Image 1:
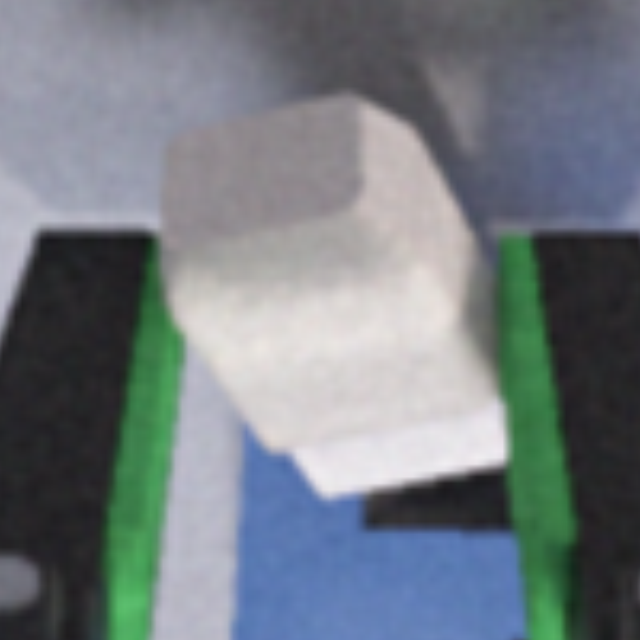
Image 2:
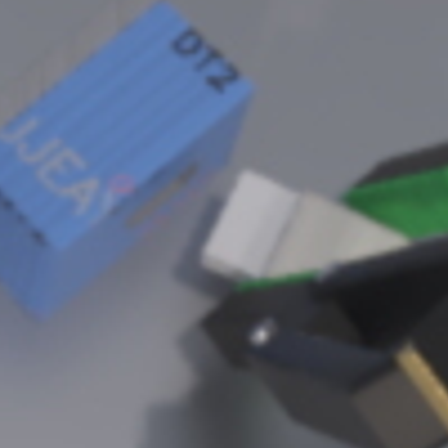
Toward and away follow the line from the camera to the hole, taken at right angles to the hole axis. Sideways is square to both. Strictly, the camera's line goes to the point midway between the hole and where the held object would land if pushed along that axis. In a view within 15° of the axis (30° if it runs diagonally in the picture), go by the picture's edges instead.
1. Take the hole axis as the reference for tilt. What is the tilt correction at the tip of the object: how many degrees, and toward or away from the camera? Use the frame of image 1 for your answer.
3° toward the camera
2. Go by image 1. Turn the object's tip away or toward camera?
toward
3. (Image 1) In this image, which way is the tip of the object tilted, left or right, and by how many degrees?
Right, 20 degrees
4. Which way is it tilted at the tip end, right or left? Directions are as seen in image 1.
right
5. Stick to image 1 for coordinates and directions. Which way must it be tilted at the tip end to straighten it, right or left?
left
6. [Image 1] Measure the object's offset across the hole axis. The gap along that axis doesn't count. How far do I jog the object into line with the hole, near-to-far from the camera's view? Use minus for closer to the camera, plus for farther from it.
+1.8 mm
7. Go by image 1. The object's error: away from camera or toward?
Toward the camera.
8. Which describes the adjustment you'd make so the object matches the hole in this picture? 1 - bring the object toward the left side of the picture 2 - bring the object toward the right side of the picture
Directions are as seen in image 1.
2
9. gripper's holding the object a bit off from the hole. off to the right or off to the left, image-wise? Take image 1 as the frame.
to the left
